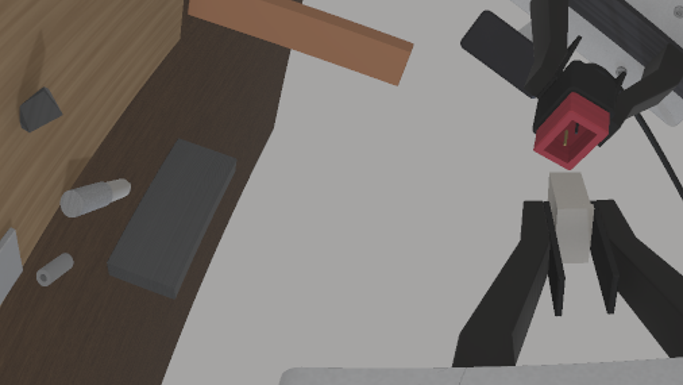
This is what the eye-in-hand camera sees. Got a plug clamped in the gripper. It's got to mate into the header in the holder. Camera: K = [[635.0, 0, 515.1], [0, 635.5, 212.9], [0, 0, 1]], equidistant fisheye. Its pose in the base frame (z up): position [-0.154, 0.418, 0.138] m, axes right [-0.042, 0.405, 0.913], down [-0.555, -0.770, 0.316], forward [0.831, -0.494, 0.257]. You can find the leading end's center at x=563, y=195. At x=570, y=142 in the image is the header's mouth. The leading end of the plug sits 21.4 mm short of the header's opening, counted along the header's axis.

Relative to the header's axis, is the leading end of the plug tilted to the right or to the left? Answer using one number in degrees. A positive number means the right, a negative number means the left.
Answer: -11
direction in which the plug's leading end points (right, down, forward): [-0.07, -0.54, 0.84]

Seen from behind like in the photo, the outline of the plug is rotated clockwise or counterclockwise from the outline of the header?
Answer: counterclockwise
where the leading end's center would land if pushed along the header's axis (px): x=570, y=142
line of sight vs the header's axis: 43 deg

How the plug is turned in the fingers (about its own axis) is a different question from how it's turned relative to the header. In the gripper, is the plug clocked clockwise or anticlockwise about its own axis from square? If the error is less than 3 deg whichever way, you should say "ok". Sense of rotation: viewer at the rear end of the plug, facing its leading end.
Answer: ok

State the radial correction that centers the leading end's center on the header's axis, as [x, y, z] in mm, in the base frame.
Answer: [0.0, 0.0, 0.0]

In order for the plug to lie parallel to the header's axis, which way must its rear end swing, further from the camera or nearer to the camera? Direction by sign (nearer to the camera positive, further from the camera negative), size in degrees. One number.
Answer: -17

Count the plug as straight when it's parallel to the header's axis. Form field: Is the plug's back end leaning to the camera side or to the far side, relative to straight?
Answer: The back end leans 17° to the camera side.
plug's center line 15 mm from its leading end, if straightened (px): x=557, y=238

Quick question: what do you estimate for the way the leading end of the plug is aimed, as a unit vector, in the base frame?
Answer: [1.00, -0.02, -0.02]
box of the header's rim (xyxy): [543, 119, 597, 163]
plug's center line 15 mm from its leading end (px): x=570, y=226
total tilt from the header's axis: 21 deg
